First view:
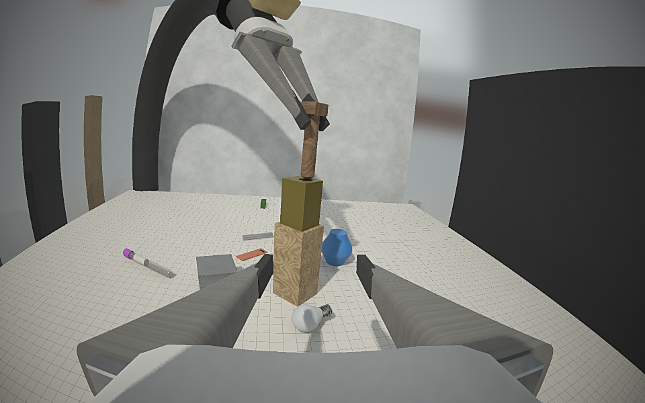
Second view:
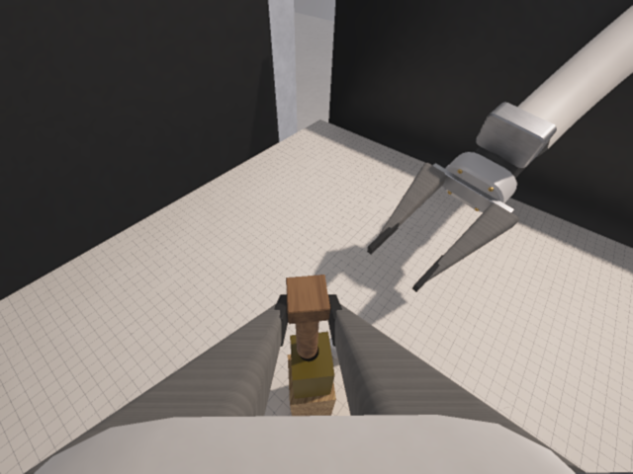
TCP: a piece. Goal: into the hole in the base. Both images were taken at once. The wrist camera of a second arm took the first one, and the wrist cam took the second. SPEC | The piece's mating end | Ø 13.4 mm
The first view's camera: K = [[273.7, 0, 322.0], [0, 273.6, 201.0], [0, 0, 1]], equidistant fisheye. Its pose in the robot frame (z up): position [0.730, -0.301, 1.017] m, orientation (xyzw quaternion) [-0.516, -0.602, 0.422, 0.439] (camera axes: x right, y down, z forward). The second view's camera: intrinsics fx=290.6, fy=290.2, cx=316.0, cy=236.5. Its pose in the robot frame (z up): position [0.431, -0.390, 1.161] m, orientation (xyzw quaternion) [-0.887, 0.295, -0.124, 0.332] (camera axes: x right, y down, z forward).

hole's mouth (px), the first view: [305, 179]
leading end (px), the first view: [307, 177]
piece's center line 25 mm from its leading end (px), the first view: [309, 151]
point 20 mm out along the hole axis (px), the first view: [307, 158]
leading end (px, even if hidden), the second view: [307, 348]
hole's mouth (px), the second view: [308, 351]
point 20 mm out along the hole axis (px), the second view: [309, 339]
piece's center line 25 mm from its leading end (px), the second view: [307, 333]
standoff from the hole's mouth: 2.0 mm
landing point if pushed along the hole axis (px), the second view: [307, 350]
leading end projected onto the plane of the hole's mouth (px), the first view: [307, 179]
